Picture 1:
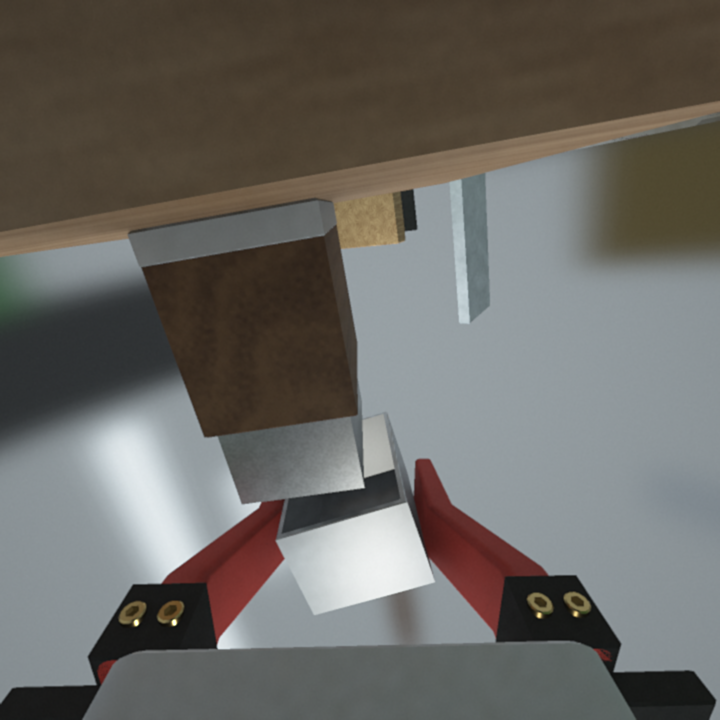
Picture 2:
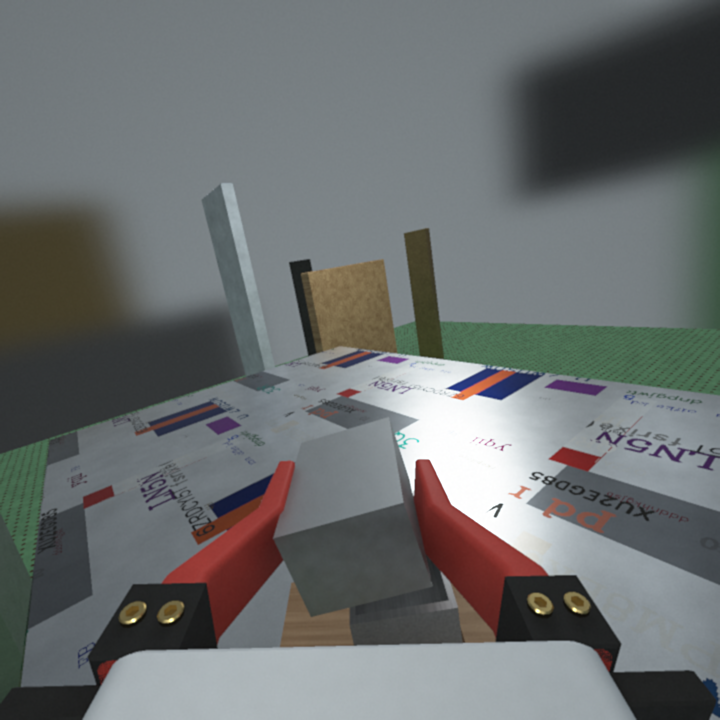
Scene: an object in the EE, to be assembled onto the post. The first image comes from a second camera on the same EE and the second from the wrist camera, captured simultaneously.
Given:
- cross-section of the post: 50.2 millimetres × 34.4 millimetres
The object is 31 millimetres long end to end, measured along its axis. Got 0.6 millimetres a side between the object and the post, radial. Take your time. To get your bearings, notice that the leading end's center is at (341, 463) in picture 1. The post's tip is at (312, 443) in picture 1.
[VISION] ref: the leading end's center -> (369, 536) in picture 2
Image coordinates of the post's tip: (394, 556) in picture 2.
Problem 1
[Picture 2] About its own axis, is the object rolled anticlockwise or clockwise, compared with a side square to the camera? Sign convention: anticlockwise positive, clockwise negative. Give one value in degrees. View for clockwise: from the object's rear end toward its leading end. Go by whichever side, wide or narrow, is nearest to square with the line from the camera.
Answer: -14
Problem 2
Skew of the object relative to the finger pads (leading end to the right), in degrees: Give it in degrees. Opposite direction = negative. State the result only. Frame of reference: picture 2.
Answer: 18
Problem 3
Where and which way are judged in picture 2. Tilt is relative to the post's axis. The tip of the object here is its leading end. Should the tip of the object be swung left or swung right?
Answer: It should be swung left.
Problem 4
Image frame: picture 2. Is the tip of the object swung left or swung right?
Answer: It's swung right.
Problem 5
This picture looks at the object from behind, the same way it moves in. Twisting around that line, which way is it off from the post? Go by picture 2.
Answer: Clockwise.
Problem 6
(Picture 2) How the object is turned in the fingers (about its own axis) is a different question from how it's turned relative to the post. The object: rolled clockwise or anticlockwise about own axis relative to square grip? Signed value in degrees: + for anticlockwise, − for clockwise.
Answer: -1
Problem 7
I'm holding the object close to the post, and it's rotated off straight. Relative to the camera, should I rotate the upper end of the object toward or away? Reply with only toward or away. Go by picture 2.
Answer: away
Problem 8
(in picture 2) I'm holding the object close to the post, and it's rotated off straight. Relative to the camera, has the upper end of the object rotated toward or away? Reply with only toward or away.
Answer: toward
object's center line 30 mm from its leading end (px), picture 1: (367, 528)
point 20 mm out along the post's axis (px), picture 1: (324, 490)
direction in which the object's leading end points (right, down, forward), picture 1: [-0.31, -0.89, -0.32]
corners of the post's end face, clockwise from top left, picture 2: (349, 520), (426, 507), (458, 607), (349, 624)
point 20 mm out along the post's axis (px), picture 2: (386, 510)
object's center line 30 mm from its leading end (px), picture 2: (342, 469)
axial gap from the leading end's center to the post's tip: 10 mm
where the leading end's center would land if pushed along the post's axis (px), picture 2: (373, 558)
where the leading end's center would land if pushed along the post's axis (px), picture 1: (335, 439)
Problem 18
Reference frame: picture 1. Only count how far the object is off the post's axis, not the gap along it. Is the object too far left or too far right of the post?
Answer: right
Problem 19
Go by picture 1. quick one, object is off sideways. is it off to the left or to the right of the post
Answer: to the right
